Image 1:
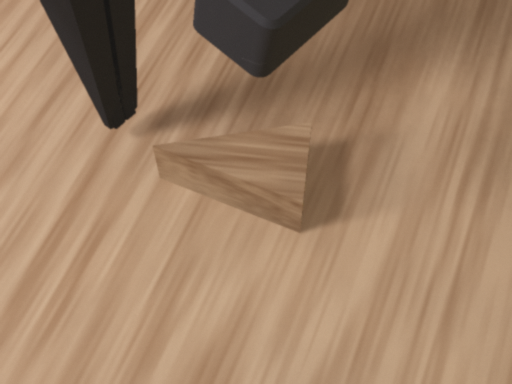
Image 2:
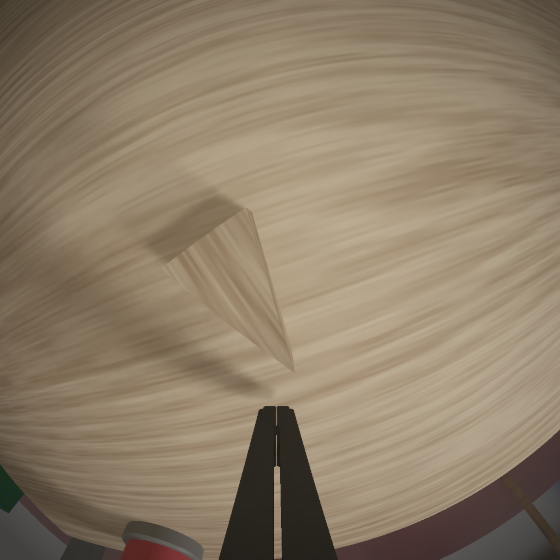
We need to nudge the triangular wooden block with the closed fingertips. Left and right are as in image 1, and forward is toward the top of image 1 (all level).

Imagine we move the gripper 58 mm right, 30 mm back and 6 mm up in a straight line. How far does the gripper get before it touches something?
About 36 mm
